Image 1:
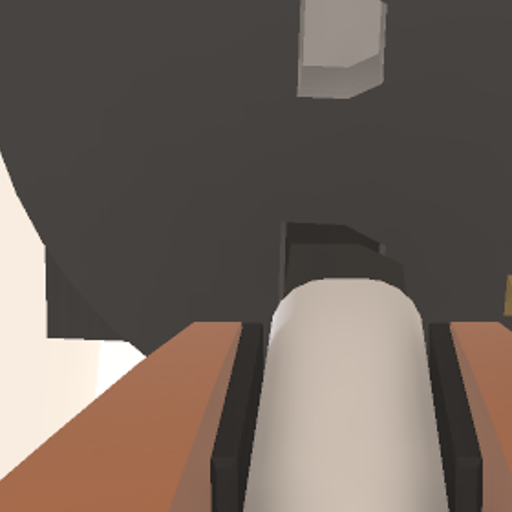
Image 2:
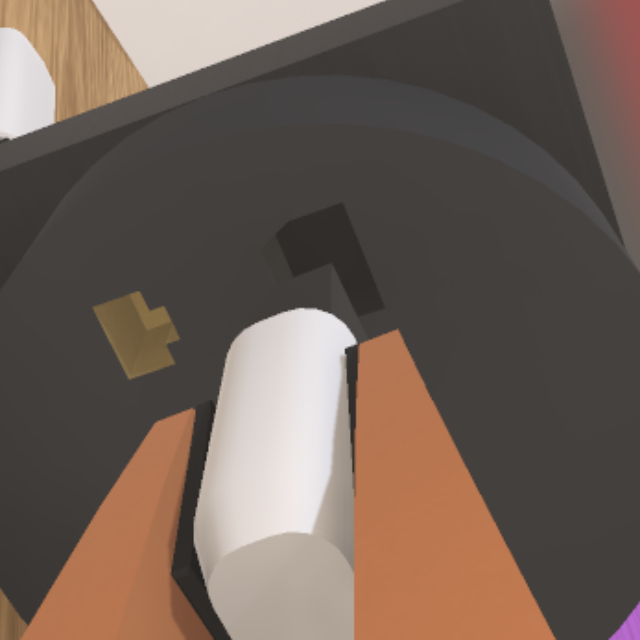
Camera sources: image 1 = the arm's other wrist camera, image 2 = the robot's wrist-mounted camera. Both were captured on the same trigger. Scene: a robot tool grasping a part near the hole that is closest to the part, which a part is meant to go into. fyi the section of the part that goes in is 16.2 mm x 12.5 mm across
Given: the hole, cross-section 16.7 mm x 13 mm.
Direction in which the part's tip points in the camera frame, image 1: [0.02, -0.24, 0.97]
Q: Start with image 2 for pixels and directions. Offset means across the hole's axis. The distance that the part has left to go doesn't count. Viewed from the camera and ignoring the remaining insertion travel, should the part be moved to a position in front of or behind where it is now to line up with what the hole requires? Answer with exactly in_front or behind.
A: in_front
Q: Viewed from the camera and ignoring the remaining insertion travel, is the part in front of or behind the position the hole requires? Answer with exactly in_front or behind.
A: behind
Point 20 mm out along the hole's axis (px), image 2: (316, 341)
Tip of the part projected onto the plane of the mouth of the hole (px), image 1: (347, 267)
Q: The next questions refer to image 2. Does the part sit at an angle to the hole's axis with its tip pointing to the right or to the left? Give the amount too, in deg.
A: 0°
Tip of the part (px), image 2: (311, 333)
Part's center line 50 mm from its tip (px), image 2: (298, 614)
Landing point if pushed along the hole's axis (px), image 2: (313, 293)
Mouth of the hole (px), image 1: (331, 287)
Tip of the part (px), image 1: (347, 309)
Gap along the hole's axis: 12 mm
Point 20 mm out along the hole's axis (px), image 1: (327, 368)
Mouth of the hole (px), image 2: (319, 271)
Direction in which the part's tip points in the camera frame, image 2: [-0.02, -0.35, 0.94]
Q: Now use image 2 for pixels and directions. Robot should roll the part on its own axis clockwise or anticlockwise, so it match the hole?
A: clockwise
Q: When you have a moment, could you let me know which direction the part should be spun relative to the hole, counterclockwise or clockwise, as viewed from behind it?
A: Clockwise
